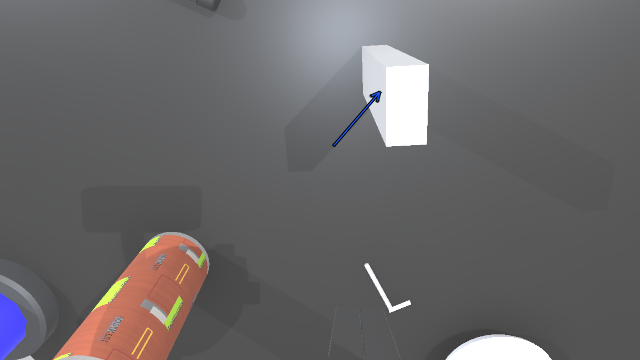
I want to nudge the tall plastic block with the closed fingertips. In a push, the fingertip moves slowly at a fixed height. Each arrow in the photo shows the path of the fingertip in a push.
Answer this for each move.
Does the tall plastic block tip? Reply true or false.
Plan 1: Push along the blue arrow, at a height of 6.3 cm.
true
